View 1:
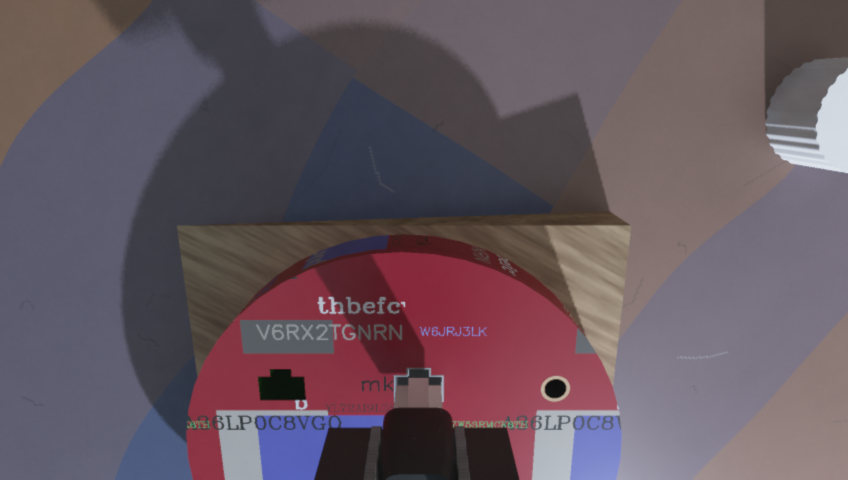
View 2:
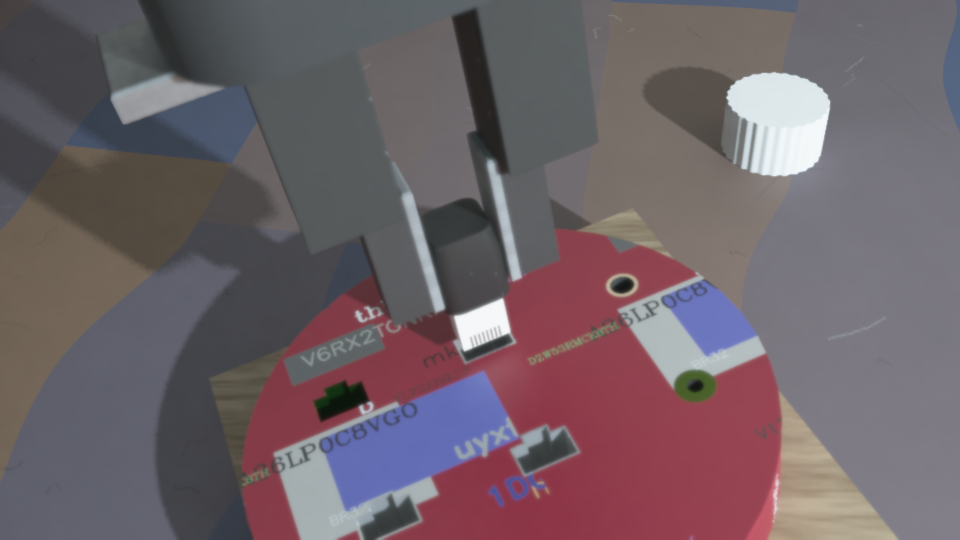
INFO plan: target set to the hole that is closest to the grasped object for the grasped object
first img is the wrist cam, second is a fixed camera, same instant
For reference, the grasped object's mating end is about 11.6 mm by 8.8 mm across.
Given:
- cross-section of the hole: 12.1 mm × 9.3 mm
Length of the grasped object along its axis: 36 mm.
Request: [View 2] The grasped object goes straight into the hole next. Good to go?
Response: Yes. It's lined up and straight, so push it straight in.
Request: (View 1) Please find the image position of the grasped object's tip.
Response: (418, 396)
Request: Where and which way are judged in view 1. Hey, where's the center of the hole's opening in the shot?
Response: (418, 388)
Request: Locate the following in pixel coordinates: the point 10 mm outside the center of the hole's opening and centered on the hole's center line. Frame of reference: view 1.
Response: (418, 411)
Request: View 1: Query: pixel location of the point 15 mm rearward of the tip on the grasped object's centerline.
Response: (417, 433)
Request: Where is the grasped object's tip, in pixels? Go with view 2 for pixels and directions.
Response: (482, 332)
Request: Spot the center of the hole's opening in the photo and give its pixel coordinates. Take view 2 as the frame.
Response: (484, 342)
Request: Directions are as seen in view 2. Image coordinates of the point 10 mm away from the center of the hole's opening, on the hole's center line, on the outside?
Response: (477, 313)
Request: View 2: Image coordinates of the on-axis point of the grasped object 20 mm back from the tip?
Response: (467, 272)
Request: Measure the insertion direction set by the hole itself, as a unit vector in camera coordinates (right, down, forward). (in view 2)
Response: [0.17, 0.70, 0.69]
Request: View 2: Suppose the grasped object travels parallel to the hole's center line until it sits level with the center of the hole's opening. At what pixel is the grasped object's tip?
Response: (484, 342)
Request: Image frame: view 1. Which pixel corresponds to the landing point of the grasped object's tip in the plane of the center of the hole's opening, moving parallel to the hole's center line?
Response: (418, 389)
